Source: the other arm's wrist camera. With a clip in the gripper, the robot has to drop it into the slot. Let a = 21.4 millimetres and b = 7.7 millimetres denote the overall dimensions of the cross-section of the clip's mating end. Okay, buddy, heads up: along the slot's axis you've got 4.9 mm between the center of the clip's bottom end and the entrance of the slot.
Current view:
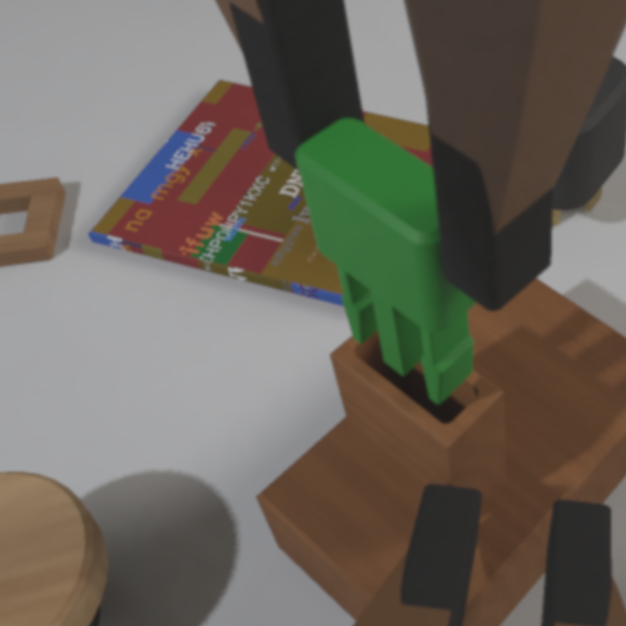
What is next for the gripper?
It's lined up and straight, so push it straight in.
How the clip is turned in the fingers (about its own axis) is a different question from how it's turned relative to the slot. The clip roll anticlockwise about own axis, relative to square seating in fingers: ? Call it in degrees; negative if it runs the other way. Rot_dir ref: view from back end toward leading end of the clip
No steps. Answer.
1
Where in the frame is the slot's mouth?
[415, 371]
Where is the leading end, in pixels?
[411, 354]
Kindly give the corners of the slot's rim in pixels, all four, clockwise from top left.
[349, 351], [386, 320], [482, 392], [446, 427]
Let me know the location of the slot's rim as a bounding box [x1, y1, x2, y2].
[349, 320, 482, 427]
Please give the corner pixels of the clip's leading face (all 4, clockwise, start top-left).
[351, 337], [387, 307], [473, 372], [438, 405]
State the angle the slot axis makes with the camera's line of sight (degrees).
34
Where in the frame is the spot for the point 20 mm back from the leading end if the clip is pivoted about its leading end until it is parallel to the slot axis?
[399, 274]
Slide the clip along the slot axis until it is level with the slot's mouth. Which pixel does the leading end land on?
[414, 371]
